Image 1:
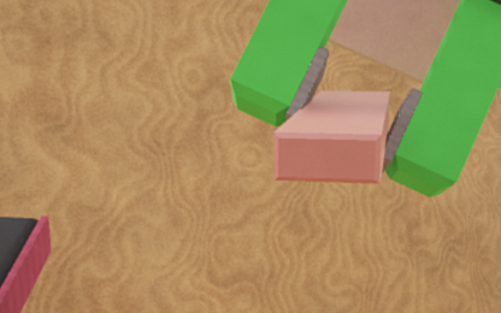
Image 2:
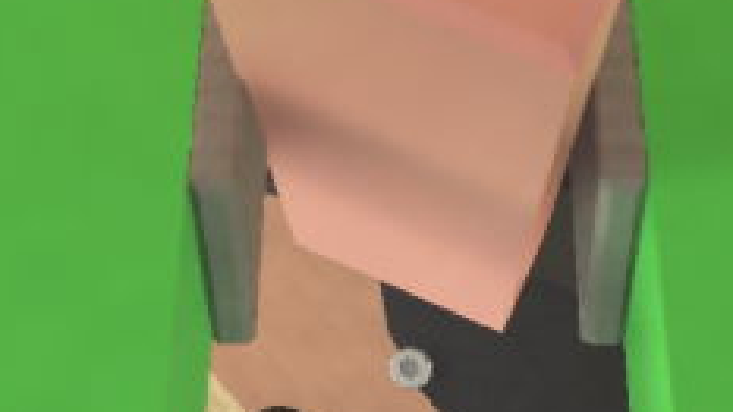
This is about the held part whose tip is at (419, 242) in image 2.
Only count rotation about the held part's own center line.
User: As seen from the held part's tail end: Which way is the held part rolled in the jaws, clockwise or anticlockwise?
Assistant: clockwise

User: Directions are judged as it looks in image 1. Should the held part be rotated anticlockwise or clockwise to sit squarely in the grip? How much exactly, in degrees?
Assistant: clockwise, 23.5°

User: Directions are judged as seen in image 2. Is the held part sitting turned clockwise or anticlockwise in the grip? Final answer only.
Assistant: clockwise
